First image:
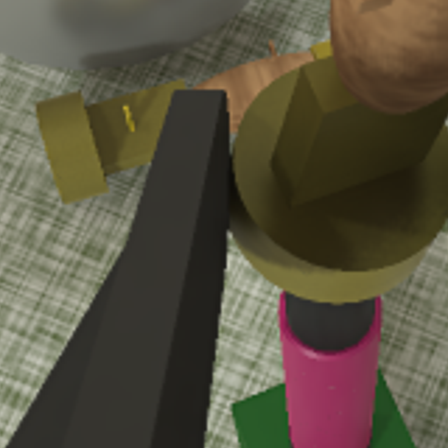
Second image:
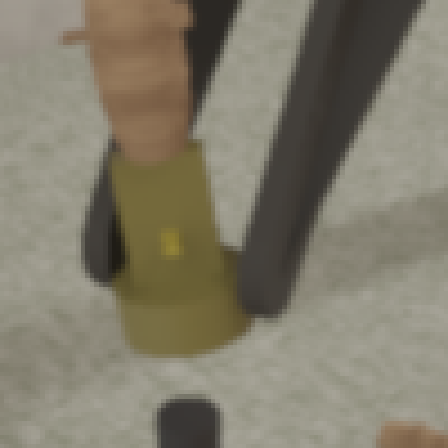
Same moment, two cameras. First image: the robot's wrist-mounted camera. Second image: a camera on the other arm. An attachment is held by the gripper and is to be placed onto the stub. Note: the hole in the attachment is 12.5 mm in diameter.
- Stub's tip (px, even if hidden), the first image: (330, 242)
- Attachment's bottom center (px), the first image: (331, 200)
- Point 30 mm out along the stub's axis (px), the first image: (330, 140)
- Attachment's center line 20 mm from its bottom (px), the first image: (364, 123)
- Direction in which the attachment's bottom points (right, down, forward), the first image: [-0.17, 0.44, 0.88]
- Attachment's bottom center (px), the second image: (190, 324)
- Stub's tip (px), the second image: (188, 414)
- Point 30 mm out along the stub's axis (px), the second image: (185, 270)
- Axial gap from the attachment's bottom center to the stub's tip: 18 mm
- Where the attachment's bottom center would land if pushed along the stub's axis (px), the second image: (191, 409)
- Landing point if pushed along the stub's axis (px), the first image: (331, 257)

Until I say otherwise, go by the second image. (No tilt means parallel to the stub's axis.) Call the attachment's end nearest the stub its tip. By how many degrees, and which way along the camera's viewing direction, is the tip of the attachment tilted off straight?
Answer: 3° toward the camera

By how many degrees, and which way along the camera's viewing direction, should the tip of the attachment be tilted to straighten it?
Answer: 3° away from the camera

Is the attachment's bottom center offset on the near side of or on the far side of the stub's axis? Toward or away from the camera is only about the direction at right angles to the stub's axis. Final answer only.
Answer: Far side

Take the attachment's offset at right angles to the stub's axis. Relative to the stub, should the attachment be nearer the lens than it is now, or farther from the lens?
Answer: Nearer

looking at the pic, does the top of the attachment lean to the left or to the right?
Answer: left

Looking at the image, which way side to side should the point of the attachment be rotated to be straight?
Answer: Left
